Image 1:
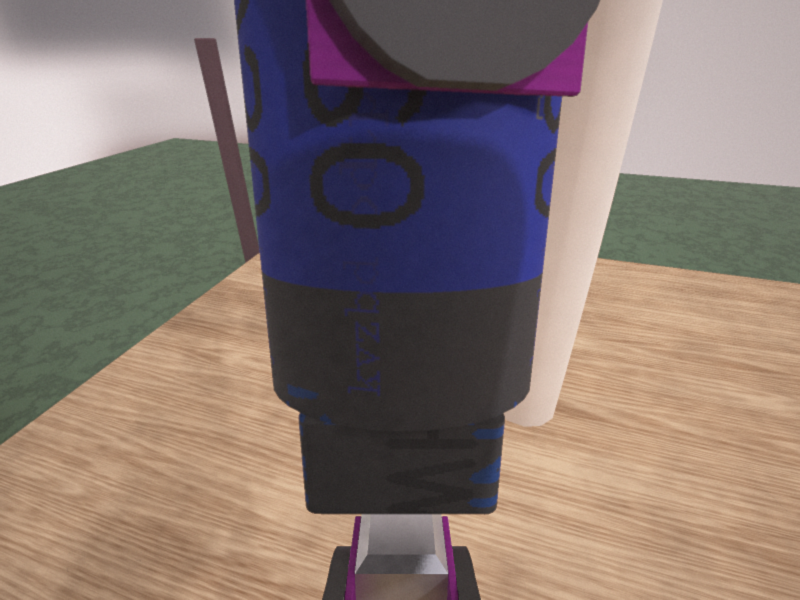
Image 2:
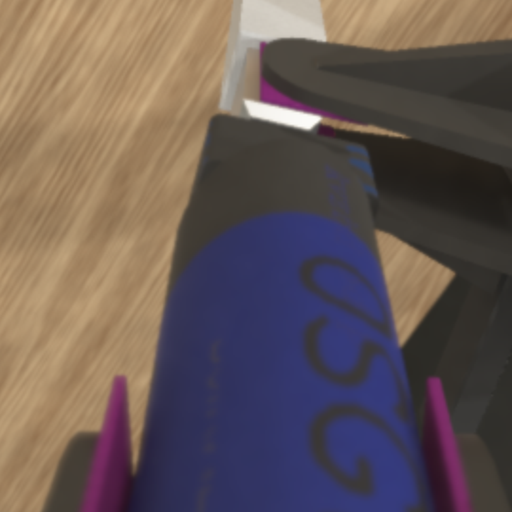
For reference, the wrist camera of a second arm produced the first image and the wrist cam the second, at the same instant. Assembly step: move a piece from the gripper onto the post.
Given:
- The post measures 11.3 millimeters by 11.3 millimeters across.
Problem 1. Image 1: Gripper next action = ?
It's lined up and straight, so guide it straight on.

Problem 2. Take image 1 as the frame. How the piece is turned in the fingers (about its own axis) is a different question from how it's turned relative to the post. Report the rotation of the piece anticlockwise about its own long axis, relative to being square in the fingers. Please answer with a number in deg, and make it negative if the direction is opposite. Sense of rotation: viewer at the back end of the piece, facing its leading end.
-14

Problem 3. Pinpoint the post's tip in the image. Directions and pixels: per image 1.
[401, 526]

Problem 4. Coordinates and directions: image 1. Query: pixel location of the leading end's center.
[401, 452]

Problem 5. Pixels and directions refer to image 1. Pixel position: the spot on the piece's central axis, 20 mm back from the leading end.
[402, 300]

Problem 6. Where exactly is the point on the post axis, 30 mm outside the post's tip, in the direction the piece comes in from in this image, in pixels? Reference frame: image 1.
[401, 313]

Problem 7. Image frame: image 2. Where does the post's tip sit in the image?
[272, 148]

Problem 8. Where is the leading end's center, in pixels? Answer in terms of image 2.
[271, 195]

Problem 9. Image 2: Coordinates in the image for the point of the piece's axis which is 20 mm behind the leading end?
[272, 308]

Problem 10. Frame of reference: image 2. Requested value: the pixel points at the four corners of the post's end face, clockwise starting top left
[250, 115], [309, 129], [293, 179], [236, 166]

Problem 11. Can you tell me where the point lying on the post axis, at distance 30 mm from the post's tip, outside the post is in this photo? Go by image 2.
[272, 298]

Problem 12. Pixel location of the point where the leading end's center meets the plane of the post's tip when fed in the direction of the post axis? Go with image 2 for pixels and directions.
[271, 148]

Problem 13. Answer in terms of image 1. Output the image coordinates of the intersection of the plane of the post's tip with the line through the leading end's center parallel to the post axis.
[401, 525]
